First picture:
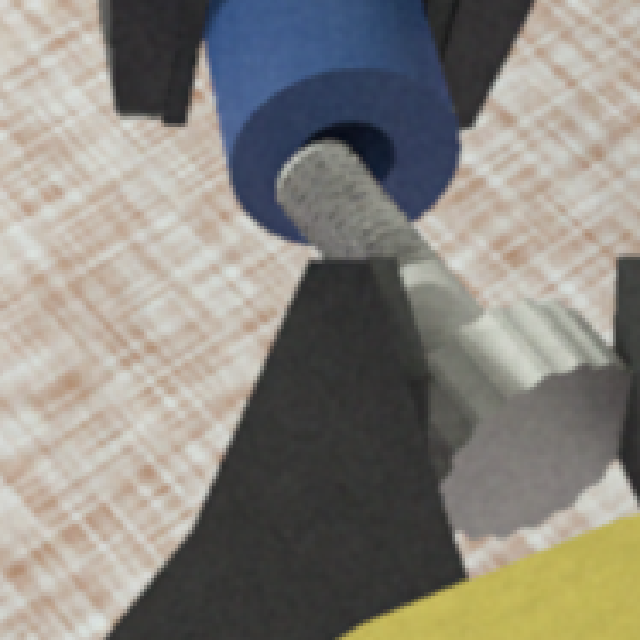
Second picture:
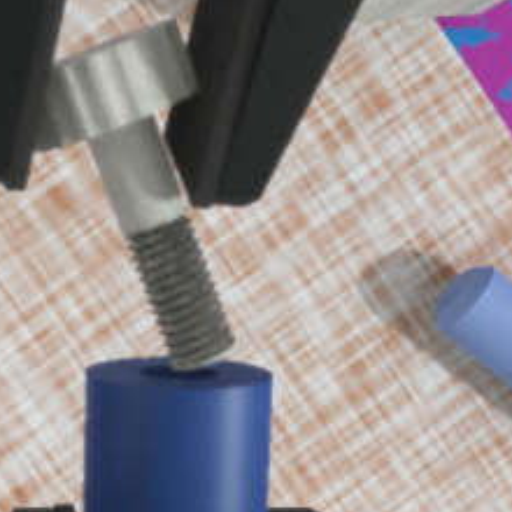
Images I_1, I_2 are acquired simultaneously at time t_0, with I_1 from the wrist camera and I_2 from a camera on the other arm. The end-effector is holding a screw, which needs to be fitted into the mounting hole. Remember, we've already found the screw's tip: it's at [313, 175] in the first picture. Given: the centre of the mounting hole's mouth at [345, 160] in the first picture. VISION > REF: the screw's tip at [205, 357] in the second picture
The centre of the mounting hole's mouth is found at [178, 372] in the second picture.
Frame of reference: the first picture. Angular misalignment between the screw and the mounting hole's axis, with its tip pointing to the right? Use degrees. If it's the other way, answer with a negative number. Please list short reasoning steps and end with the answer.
Tip at [313, 175]
20 mm back along its center line: [476, 373]
If it were straight, that would be at [361, 388]
The difference has a component of 115.6 px to the right
At about 16.47 px/mm, that's 115.6 / 16.47 = 7.0 mm
Its back end leans asin(7.0 / 20) = 20° that way, so its tip points to the left
So: -20

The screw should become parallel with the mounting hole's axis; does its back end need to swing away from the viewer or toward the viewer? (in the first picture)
Toward
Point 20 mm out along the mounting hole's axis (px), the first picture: [396, 371]
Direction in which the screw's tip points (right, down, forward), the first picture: [-0.45, -0.61, 0.65]
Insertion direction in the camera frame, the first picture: [-0.09, -0.64, 0.76]
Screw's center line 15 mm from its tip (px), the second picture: [143, 191]
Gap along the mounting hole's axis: 1.2 mm
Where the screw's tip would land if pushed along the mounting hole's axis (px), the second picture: [204, 371]
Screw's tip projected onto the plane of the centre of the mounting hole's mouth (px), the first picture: [310, 164]
